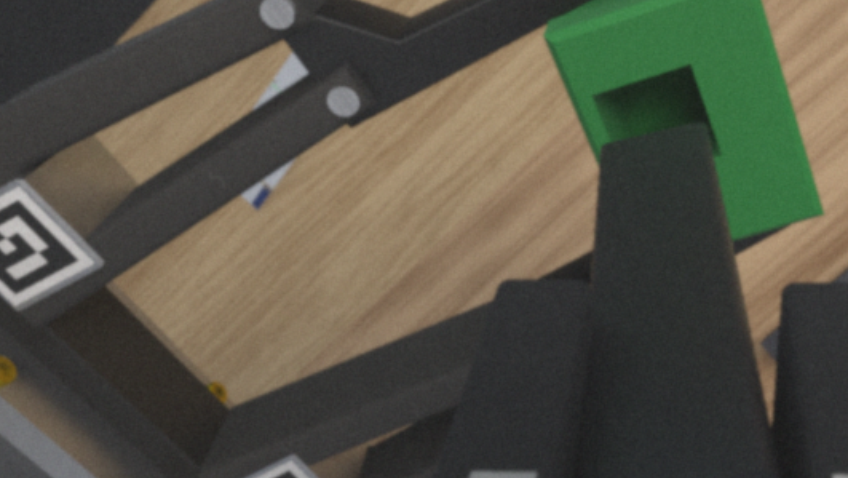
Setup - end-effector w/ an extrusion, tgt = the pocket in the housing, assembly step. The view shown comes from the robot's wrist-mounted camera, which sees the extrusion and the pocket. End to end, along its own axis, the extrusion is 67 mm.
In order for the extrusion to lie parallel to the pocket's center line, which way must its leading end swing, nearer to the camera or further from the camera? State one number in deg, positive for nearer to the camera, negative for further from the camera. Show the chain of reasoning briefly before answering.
Leading end at [664, 180]
50 mm back along its center line: [683, 415]
If it were straight, that would be at [657, 428]
The difference has a component of 13.8 px nearer to the camera
At about 8.34 px/mm, that's 13.8 / 8.34 = 1.7 mm
Its rear end leans asin(1.7 / 50) = 2° that way, so its leading end points further from the camera
Answer: 2

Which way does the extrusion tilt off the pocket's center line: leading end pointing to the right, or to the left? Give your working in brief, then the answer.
Leading end at [664, 180]
50 mm back along its center line: [683, 415]
If it were straight, that would be at [657, 428]
The difference has a component of 25.1 px to the right
At about 10.96 px/mm, that's 25.1 / 10.96 = 2.3 mm
Its rear end leans asin(2.3 / 50) = 3° that way, so its leading end points to the left
Answer: left

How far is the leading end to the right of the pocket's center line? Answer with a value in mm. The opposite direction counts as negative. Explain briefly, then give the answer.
Leading end at [664, 180], pocket at [658, 125]
Gap along the axis ≈ 12.0 mm
Pushed straight in, it lands at [665, 145]
Its miss has a component of 8.0 px to the right
Scale that way ≈ 6.63 px/mm
Offset = 8.0 / 6.63 = 1.2 mm
Answer: 1.2

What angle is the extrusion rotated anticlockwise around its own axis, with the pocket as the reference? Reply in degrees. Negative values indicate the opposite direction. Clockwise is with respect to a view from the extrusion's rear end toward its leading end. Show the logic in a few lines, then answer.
Across its leading end, its midline runs from [612, 192] to [716, 169]
Matched to the pocket, that would run from [614, 197] to [715, 164]
So it's rolled about 6° clockwise
Answer: -6

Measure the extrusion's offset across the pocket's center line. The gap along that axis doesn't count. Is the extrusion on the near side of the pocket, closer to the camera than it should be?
No

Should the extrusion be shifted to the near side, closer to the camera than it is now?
Yes

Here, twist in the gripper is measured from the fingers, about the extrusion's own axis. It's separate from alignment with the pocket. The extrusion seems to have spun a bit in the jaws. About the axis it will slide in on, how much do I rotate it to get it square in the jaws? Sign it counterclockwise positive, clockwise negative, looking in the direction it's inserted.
-13°
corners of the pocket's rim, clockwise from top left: [591, 95], [690, 63], [722, 155], [627, 183]
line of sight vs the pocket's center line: 23°
